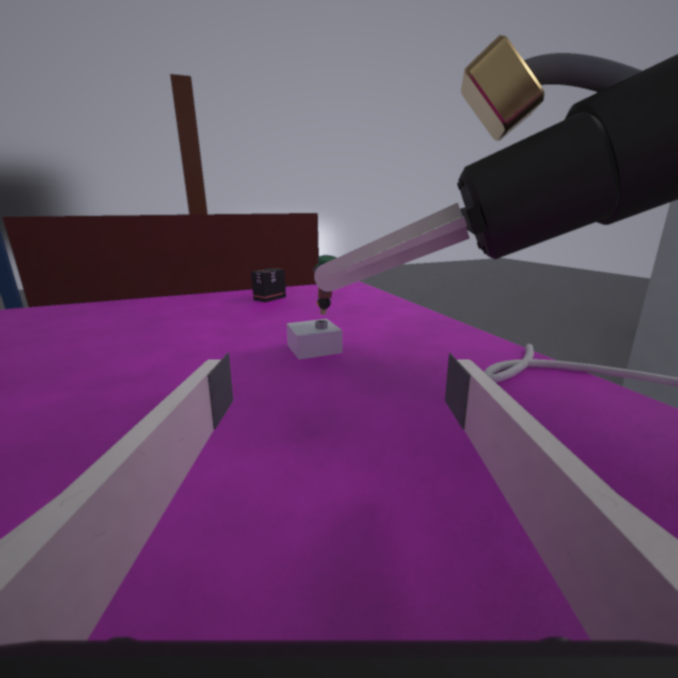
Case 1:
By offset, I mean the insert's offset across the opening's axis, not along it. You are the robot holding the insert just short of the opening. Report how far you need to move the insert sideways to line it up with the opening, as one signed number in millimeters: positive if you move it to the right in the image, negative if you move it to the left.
-1.5 mm
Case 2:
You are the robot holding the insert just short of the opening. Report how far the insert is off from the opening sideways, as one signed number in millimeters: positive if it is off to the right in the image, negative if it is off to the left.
+1.5 mm
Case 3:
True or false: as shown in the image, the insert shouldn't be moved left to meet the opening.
False
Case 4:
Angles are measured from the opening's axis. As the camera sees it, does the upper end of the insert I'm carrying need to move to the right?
No
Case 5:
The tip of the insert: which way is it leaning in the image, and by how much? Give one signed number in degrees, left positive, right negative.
6°
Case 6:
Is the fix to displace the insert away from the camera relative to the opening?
No
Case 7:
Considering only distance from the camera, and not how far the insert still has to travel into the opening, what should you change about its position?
Move it closer to the camera
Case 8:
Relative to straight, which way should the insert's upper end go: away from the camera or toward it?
Its upper end should go away from the camera.
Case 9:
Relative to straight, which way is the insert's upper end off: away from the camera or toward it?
Its upper end is off toward the camera.
